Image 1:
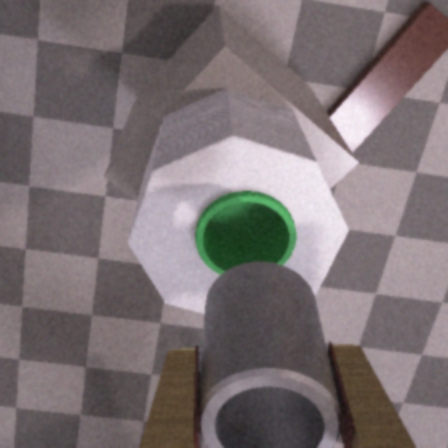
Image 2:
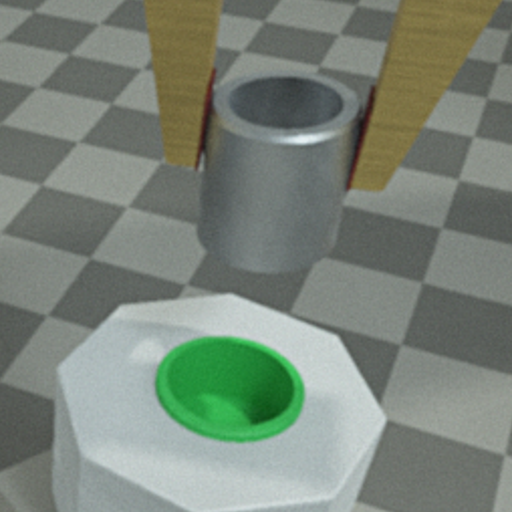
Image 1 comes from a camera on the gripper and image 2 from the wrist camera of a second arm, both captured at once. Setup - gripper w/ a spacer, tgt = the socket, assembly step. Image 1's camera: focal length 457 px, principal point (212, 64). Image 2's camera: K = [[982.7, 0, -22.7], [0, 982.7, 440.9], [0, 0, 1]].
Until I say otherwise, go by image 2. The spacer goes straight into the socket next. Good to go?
No. Swing the spacer's tail end 3° right, pivoting on its leading end. Move the spacer 0.5 mm left and 7.3 mm towards the camera. Then push it straight in.
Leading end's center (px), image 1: (260, 307)
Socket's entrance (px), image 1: (246, 239)
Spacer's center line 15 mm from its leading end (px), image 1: (264, 364)
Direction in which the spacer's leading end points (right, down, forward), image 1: [0.04, -0.29, 0.96]
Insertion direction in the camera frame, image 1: [-0.01, -0.29, 0.96]
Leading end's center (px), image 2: (265, 232)
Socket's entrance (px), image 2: (230, 381)
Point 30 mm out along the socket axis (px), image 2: (254, 271)
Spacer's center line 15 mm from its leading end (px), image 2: (275, 165)
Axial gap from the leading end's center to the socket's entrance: 34.6 mm
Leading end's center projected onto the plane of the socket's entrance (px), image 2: (237, 361)
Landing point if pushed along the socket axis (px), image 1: (248, 220)
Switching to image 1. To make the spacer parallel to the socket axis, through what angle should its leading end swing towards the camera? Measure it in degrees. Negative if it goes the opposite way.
0
